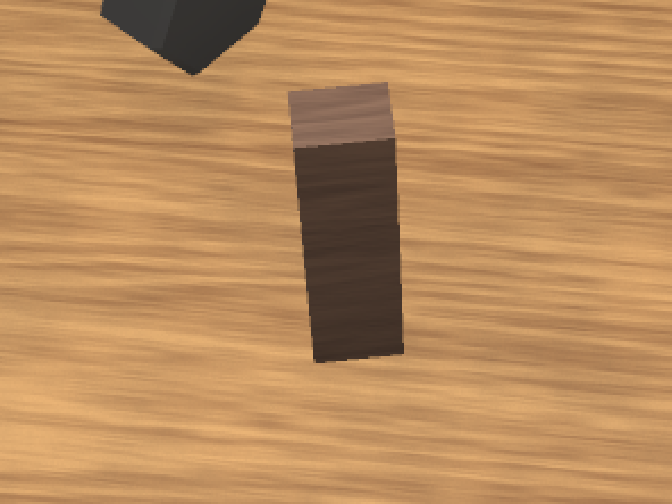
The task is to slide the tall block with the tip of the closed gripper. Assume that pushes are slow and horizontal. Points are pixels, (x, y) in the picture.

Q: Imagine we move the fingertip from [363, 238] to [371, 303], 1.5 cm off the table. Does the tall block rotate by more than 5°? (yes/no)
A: yes
